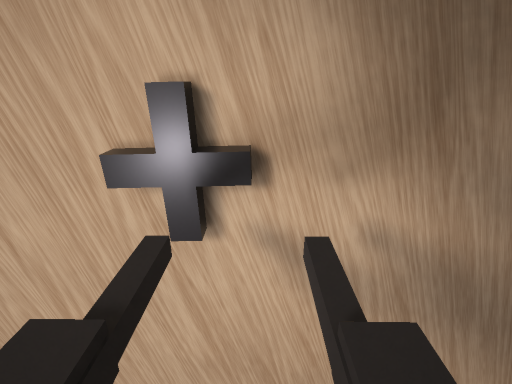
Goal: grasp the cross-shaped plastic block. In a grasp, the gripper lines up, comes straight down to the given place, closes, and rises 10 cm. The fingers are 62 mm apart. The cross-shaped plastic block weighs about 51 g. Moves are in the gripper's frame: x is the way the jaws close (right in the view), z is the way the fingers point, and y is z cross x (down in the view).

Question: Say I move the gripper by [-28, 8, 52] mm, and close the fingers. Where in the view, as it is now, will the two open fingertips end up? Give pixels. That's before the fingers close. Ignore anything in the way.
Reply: [153, 211] and [247, 211]

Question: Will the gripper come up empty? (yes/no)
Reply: no
